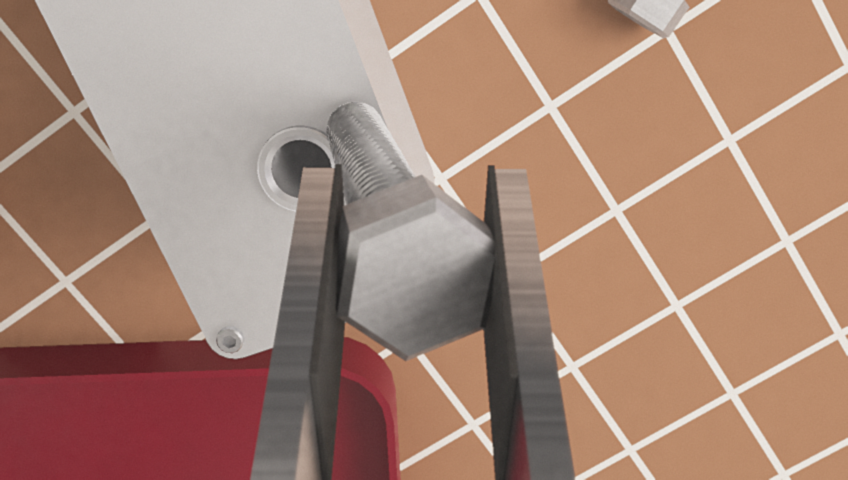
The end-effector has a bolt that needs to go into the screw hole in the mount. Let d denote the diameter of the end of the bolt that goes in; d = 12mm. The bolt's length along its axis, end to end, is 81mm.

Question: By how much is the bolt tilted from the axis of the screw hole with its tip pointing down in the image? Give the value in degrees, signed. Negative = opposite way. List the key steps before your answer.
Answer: Tip at [354, 128]
50 mm back along its center line: [387, 205]
If it were straight, that would be at [331, 200]
The difference has a component of 5.8 px down in the image
At about 6.3 px/mm, that's 5.8 / 6.3 = 0.9 mm
Its tail end leans asin(0.9 / 50) = 1° that way, so its tip points up in the image
Answer: -1

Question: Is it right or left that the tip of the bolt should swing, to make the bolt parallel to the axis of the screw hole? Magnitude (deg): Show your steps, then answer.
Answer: Tip at [354, 128]
50 mm back along its center line: [387, 205]
If it were straight, that would be at [331, 200]
The difference has a component of 54.9 px right
At about 6.59 px/mm, that's 54.9 / 6.59 = 8.3 mm
Its tail end leans asin(8.3 / 50) = 10° that way, so its tip points left
Answer: Right, 10°

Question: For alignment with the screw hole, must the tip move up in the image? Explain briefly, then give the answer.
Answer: Tip at [354, 128], screw hole at [300, 171]
Gap along the axis ≈ 2.1 mm
Pushed straight in, it lands at [355, 126]
Its miss has a component of 44.3 px up in the image
Scale that way ≈ 4.64 px/mm
Offset = 44.3 / 4.64 = 9.5 mm
Answer: No
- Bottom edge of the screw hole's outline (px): [302, 200]
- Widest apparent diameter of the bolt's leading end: 56 px
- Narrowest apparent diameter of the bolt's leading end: 54 px
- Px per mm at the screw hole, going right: 4.7
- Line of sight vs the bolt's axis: 14°
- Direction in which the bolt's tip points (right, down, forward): [-0.17, -0.36, 0.92]
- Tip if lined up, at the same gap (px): [299, 173]
